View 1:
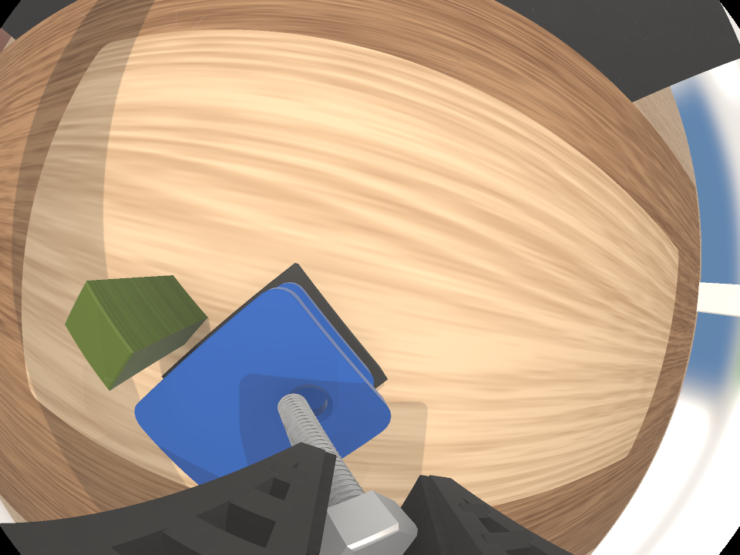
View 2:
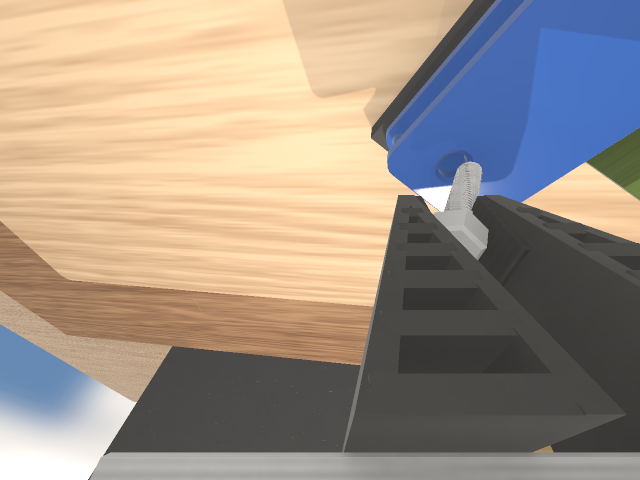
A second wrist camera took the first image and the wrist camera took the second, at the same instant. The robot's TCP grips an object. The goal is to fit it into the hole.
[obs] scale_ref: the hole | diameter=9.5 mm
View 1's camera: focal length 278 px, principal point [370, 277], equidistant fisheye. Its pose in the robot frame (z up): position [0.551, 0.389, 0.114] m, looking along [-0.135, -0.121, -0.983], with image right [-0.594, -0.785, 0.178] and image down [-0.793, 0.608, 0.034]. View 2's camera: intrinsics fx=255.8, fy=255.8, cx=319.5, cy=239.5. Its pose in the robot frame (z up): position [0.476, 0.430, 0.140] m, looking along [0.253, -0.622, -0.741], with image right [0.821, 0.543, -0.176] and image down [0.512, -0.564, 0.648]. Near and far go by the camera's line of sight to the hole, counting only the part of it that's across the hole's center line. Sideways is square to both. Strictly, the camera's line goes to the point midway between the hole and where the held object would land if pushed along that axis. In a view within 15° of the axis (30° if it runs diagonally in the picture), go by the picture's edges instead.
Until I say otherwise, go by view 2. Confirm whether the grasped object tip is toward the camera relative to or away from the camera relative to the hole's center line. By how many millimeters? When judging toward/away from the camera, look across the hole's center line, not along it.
away, 3 mm
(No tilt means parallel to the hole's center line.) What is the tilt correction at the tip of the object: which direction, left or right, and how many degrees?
Left, 15°
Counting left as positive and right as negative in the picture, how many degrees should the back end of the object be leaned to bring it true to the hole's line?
-15°
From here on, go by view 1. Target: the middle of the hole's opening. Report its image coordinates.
[309, 405]
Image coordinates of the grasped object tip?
[292, 406]
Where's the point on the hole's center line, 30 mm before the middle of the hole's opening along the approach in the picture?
[307, 482]
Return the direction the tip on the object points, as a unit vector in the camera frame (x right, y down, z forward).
[-0.47, -0.12, 0.87]
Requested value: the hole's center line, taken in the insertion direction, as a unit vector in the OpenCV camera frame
[-0.18, -0.03, 0.98]
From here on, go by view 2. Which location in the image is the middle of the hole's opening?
[453, 167]
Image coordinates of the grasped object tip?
[469, 172]
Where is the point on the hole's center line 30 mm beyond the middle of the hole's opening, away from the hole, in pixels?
[477, 215]
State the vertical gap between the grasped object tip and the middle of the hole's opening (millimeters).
3 mm
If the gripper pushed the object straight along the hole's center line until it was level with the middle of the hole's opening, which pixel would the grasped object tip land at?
[466, 168]
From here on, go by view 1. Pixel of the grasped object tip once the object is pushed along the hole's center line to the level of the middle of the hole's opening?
[293, 400]
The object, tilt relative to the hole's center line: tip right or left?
left
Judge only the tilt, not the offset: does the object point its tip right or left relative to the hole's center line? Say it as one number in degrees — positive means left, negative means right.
18
